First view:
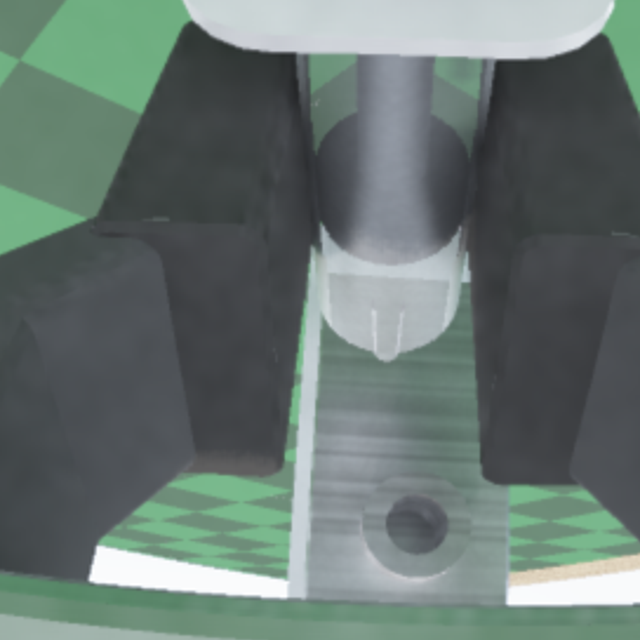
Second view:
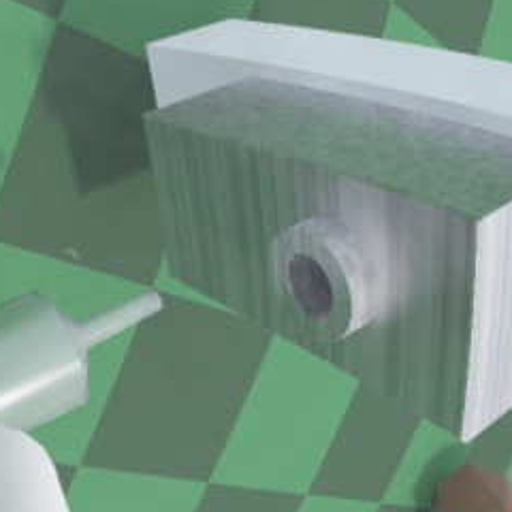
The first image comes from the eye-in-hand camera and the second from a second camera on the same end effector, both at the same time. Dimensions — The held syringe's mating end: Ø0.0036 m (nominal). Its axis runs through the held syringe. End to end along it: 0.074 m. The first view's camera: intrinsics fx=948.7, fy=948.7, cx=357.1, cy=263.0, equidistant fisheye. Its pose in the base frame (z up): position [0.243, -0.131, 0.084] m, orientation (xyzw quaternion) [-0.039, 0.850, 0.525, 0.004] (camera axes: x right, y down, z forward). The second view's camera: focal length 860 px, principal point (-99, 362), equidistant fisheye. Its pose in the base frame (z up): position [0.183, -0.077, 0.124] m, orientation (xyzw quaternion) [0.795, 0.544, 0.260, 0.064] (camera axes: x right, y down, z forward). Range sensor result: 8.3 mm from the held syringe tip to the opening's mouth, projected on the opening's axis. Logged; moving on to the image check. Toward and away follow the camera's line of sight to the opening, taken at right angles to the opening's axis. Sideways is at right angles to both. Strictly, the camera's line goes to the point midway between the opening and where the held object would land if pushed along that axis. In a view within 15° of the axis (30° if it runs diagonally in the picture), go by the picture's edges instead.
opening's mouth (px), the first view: (417, 524)
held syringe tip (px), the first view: (386, 350)
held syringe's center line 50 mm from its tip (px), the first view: (395, 47)
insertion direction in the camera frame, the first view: [-0.06, 0.45, 0.89]
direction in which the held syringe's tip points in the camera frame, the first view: [0.01, 0.53, 0.85]
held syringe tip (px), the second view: (155, 298)
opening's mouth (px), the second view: (308, 286)
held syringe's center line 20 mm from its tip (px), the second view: (14, 366)
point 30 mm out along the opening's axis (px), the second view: (82, 401)
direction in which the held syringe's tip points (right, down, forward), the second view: [0.90, -0.43, 0.06]
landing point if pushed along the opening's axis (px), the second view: (206, 274)
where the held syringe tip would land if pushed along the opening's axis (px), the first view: (380, 373)
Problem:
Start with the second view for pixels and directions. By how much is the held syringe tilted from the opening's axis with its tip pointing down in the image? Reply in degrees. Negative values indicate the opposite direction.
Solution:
-1
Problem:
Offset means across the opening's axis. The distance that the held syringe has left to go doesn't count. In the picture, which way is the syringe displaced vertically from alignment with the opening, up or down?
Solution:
Up
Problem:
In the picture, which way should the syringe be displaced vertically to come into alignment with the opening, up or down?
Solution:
Down
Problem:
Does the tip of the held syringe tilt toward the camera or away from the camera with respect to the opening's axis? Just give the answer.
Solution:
toward
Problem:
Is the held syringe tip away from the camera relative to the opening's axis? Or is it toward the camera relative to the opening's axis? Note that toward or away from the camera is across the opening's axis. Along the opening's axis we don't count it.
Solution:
away
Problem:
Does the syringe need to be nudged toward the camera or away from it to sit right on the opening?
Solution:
Toward it
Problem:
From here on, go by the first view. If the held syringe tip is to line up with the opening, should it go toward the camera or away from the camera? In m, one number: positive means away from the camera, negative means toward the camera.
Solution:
-0.0166
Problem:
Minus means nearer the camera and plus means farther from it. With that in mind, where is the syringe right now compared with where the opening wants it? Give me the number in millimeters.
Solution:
+16.6 mm
